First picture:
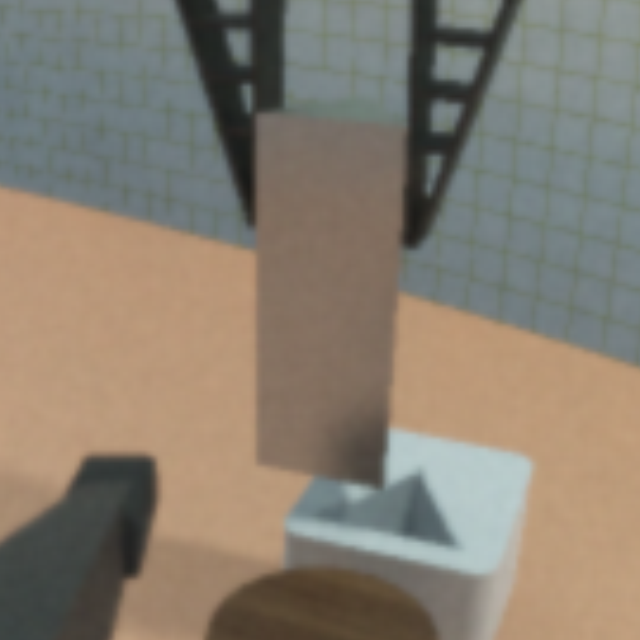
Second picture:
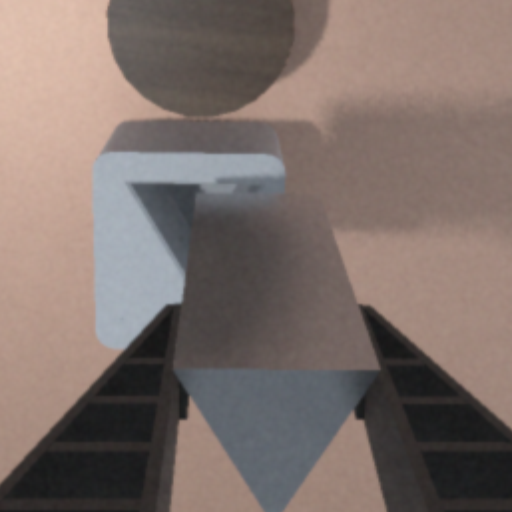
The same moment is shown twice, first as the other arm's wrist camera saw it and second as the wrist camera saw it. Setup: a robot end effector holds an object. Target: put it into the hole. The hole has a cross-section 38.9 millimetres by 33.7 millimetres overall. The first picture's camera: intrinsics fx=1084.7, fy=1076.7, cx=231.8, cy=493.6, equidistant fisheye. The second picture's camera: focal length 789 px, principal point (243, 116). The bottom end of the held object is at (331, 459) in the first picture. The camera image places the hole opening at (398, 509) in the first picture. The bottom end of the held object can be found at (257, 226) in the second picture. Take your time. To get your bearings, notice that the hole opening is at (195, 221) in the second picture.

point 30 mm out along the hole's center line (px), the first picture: (406, 409)
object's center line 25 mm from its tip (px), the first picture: (335, 372)
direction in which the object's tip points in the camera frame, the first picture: [0.01, 0.84, 0.54]
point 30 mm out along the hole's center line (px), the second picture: (190, 261)
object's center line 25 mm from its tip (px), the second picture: (260, 262)
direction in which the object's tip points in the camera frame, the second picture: [-0.01, -0.22, 0.98]
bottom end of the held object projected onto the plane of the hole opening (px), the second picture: (256, 210)
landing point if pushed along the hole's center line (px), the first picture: (329, 502)
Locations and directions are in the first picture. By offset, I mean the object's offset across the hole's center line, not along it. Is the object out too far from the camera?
Yes
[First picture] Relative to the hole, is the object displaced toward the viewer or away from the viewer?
Away from the viewer
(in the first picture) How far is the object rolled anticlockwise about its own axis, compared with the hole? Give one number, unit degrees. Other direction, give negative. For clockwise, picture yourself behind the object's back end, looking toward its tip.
0
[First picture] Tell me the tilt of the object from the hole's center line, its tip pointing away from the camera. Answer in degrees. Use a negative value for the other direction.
0
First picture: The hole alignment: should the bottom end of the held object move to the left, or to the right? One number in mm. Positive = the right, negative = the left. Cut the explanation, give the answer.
18
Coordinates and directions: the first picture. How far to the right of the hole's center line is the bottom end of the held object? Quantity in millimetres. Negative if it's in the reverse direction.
-18
